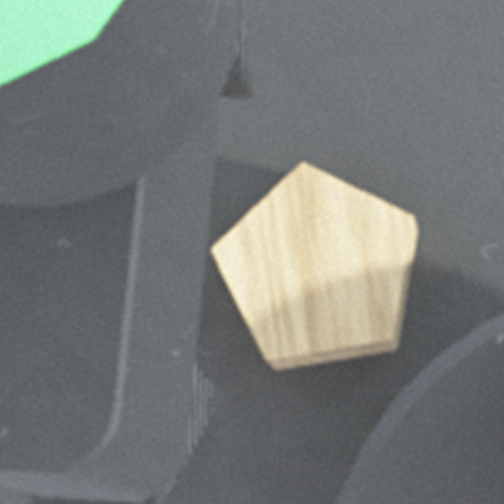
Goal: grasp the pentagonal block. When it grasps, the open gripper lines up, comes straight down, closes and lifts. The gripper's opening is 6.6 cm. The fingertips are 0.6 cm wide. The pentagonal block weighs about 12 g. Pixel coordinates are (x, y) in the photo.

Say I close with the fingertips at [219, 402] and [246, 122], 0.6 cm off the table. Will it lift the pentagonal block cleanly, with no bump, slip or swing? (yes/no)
no
